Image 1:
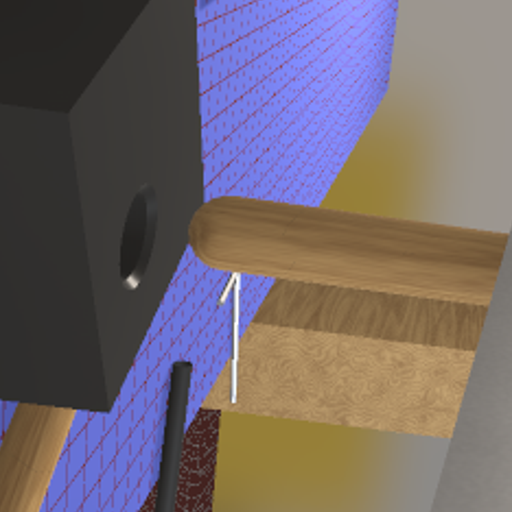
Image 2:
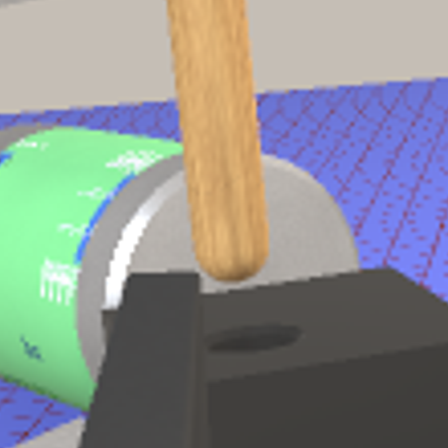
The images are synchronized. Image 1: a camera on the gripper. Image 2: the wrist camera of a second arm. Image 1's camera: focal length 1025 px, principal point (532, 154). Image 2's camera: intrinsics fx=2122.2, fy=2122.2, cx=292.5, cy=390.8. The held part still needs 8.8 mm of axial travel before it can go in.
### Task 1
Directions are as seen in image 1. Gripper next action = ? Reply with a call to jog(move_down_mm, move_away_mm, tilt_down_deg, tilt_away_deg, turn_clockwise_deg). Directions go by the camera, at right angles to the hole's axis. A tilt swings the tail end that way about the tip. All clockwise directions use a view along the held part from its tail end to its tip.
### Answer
jog(2.5, 3.4, 0, 0, 0)
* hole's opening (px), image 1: (139, 236)
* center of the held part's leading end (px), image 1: (190, 227)
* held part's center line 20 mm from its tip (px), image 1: (313, 244)
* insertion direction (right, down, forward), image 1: [-0.99, -0.14, -0.06]
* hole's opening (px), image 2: (251, 338)
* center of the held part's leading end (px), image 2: (235, 281)
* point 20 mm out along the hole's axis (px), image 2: (238, 217)
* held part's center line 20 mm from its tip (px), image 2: (222, 160)
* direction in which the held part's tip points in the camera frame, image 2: [0.09, 0.96, 0.27]
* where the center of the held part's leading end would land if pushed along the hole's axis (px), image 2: (241, 333)
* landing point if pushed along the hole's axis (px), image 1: (136, 220)

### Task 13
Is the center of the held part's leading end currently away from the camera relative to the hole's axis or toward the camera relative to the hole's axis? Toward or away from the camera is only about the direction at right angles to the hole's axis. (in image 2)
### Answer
away

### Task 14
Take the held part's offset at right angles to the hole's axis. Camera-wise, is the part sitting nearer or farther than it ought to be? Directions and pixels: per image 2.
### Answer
farther

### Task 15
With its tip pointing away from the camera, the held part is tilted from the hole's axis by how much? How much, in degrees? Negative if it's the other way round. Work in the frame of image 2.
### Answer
+0.3
